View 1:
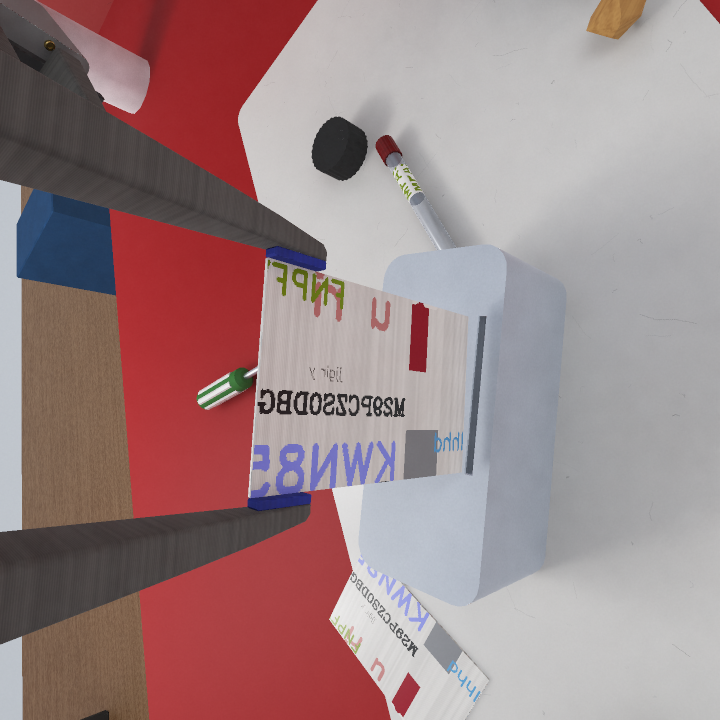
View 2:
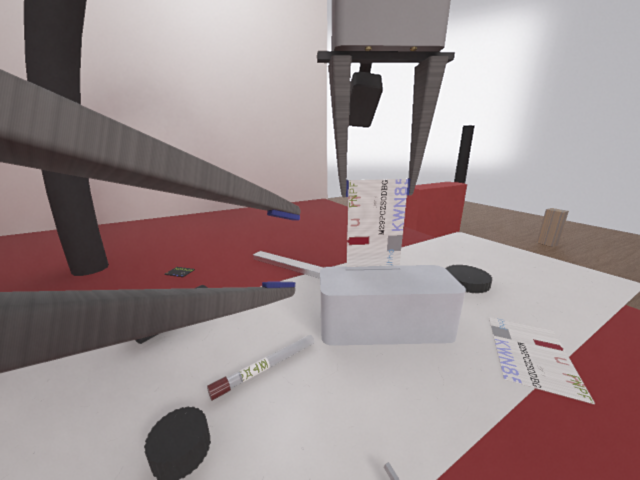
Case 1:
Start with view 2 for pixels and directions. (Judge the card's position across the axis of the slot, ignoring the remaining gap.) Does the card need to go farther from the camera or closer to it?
Farther from the camera, by 2 mm.

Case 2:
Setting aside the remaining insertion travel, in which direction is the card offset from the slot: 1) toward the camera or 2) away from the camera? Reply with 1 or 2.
1

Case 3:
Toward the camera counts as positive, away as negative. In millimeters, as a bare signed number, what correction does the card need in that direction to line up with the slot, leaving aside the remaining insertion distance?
-2

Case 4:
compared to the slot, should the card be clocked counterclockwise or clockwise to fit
clockwise

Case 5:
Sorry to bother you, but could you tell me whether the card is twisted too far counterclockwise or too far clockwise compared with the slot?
Counterclockwise
